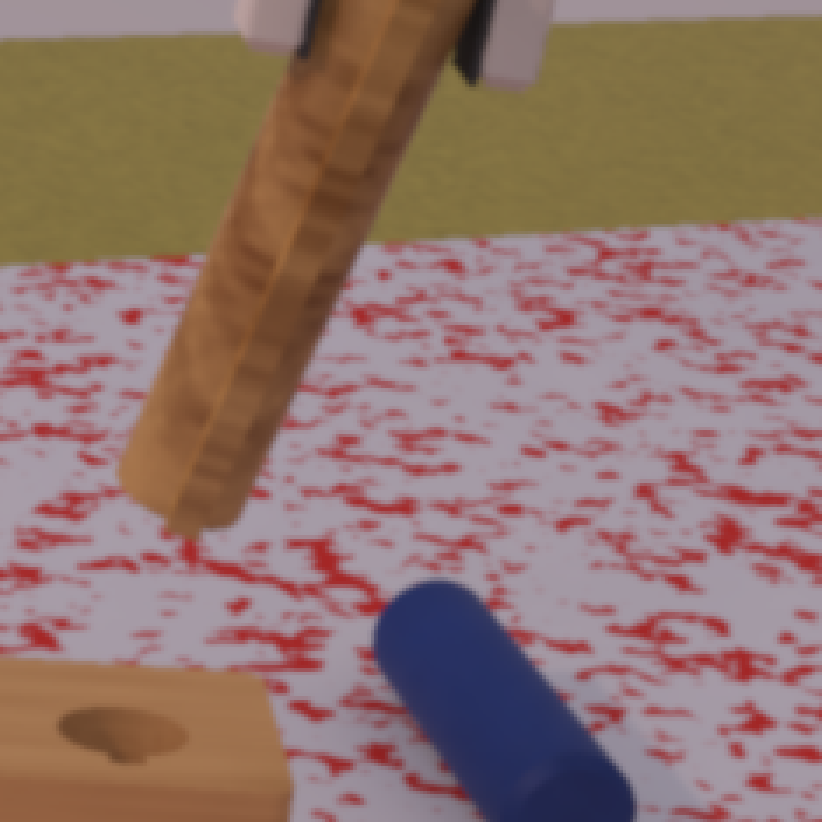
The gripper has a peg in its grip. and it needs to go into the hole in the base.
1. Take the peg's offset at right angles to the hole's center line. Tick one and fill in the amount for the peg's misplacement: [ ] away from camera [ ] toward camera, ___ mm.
Toward camera, 2.3 mm

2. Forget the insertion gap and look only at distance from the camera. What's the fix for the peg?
Move it away from the camera.

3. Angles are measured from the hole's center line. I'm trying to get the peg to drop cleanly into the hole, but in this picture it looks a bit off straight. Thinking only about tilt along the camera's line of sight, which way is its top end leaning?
Toward the camera

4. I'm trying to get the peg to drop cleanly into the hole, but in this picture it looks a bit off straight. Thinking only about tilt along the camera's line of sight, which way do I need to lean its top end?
Away from the camera

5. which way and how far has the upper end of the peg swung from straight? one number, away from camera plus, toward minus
-10°

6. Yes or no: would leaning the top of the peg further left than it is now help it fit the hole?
yes

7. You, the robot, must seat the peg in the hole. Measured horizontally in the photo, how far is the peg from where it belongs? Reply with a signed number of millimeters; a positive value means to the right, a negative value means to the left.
+4.2 mm
